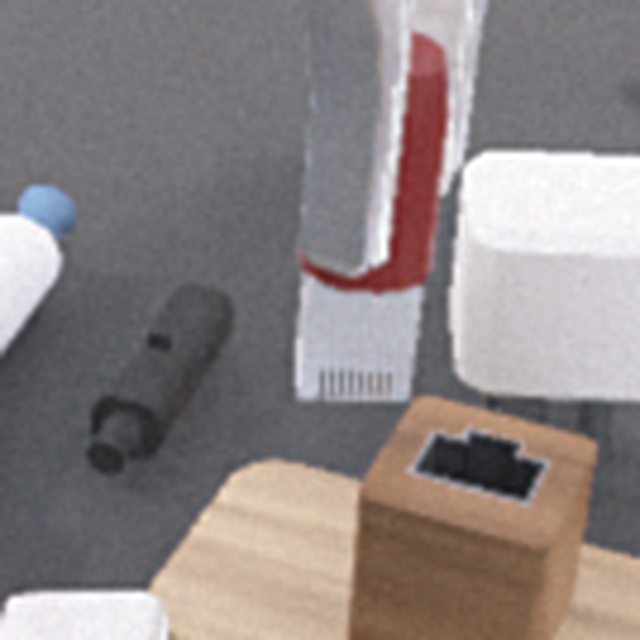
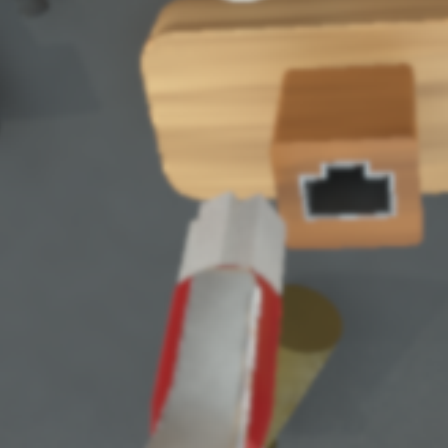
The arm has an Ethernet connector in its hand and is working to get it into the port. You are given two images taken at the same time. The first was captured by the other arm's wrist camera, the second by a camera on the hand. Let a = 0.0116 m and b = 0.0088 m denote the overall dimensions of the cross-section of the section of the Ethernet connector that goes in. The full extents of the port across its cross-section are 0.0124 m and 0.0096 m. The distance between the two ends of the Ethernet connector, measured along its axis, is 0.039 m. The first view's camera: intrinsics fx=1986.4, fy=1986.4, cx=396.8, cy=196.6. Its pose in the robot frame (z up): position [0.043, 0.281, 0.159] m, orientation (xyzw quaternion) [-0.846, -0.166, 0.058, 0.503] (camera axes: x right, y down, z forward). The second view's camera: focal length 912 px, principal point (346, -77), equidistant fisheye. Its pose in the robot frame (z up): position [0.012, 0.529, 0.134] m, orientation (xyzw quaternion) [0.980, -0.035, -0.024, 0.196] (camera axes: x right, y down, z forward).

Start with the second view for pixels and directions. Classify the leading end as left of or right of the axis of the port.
Left
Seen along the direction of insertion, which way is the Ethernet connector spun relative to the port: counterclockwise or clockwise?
It's spun counterclockwise.
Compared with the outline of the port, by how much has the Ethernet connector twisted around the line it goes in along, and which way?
Anticlockwise, 25°.
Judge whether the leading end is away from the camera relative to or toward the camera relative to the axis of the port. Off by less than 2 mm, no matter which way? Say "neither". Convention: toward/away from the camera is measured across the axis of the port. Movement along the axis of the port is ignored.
Away
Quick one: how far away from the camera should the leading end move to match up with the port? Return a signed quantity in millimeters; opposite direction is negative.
-2.5
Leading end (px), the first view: (351, 383)
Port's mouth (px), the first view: (479, 467)
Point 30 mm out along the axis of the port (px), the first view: (507, 220)
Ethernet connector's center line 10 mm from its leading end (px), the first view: (359, 304)
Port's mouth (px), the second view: (348, 196)
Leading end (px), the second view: (238, 222)
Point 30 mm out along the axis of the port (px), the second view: (339, 355)
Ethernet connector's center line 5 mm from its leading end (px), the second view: (235, 246)
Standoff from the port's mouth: 5.8 mm
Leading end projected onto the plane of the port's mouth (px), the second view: (243, 196)
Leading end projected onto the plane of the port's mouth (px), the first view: (348, 427)
